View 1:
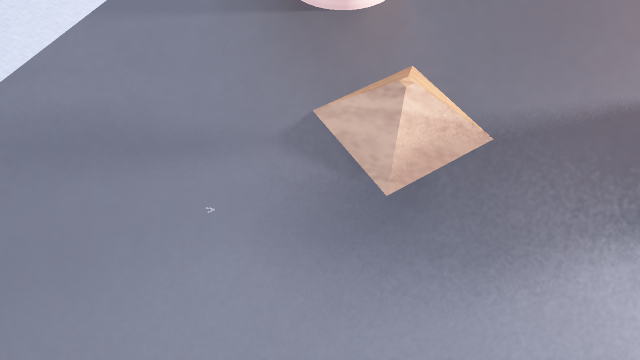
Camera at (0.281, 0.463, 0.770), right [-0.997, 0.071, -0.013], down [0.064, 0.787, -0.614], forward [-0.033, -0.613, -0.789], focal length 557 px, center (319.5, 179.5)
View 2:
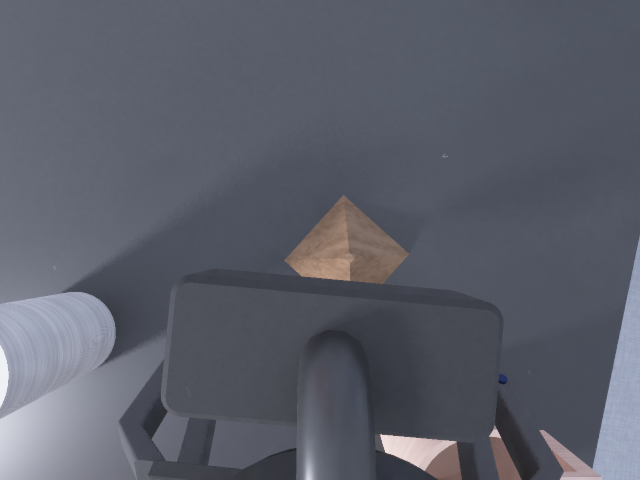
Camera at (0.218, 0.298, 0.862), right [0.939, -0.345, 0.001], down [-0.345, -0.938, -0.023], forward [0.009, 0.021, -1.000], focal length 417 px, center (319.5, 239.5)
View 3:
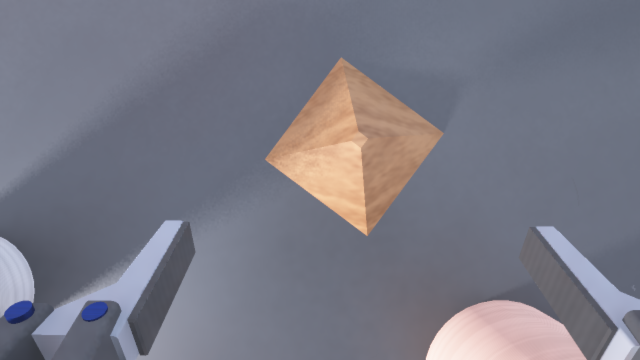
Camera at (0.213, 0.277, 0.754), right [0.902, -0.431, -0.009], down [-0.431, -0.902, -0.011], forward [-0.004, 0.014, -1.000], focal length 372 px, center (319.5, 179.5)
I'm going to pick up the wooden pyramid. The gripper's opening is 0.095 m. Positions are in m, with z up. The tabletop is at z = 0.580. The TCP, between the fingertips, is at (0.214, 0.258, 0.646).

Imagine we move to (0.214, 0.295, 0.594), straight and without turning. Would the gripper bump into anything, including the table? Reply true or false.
false

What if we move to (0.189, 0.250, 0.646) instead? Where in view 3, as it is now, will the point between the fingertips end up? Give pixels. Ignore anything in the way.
(289, 301)
